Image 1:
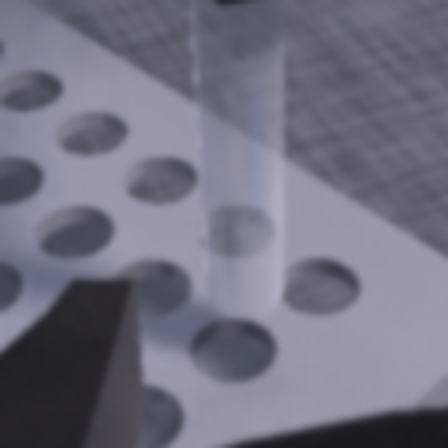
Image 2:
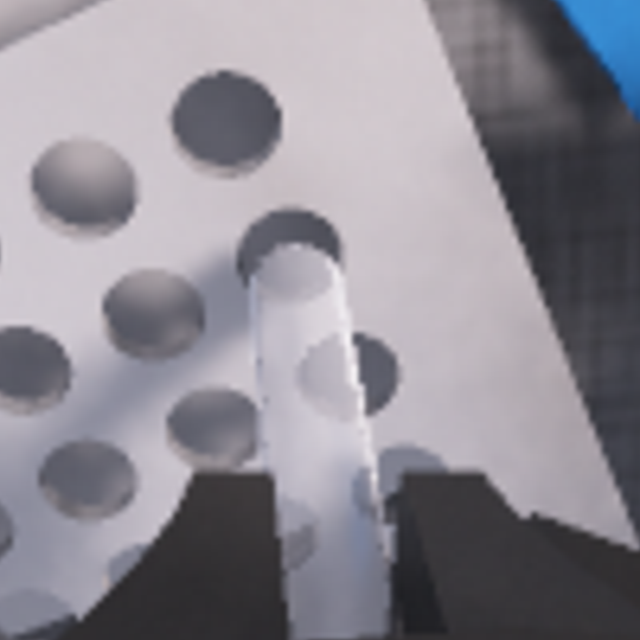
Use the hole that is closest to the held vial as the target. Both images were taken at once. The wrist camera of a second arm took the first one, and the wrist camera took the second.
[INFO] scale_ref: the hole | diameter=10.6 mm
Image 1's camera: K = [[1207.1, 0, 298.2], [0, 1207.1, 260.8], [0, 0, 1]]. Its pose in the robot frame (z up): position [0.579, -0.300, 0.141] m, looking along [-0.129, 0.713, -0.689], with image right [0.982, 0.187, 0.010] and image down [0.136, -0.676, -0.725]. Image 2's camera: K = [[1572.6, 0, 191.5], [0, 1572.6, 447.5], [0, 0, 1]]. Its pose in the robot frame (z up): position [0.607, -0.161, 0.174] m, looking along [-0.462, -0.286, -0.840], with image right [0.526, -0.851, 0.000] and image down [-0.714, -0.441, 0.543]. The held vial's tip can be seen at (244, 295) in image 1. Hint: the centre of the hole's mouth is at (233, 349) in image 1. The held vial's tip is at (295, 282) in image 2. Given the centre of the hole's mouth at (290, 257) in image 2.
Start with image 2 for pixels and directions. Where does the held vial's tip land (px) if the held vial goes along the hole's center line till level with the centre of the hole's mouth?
(290, 242)

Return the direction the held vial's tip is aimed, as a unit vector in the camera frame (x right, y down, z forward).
[0.00, -0.54, 0.84]

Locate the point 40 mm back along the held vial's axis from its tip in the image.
(325, 533)

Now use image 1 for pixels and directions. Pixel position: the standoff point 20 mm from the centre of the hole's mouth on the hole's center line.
(228, 226)

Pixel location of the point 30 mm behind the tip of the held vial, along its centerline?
(238, 82)

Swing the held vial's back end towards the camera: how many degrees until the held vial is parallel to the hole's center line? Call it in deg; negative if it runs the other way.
0

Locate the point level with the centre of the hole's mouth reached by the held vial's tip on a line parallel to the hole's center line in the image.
(246, 345)

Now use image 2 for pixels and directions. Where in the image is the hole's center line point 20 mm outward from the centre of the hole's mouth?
(302, 358)

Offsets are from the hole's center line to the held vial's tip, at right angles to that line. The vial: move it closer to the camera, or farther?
Farther

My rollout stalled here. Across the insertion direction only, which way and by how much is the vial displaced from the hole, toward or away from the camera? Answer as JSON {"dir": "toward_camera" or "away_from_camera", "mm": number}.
{"dir": "toward_camera", "mm": 2}
